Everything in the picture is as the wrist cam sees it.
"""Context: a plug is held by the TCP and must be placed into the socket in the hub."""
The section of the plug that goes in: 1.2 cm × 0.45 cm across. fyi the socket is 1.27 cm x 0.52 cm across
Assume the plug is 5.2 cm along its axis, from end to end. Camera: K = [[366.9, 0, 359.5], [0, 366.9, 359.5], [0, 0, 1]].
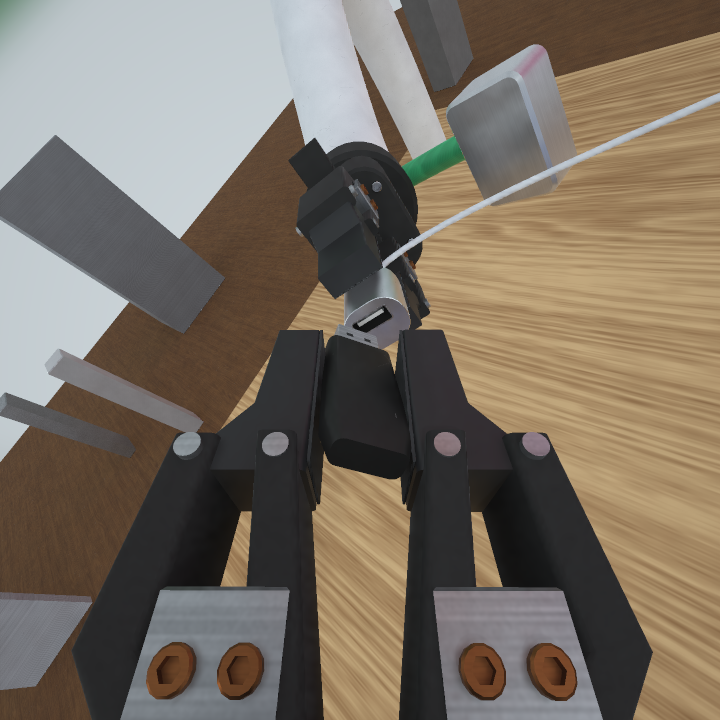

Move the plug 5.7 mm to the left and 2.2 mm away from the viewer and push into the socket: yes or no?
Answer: No. That move goes the wrong way. Tilt the plug's rear end 2 deg to the left and 9 deg away from the viewer, pivoting on its tip. Twist it 57 deg anticlockwise, as seen from its rear end. Shift the plug 5.7 mm to the right and 2.2 mm away from the viewer. Then slide it straight in.
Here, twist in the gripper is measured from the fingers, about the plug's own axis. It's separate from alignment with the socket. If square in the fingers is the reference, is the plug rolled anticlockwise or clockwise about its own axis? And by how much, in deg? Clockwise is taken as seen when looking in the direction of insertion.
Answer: 21 deg clockwise
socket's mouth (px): (372, 321)
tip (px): (354, 336)
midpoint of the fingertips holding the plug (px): (361, 359)
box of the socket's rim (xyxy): [351, 305, 392, 336]
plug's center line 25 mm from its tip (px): (359, 378)
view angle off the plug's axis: 24 deg
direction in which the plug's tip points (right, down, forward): [-0.06, -0.46, 0.89]
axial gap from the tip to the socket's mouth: 11.9 mm
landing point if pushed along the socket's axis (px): (354, 316)
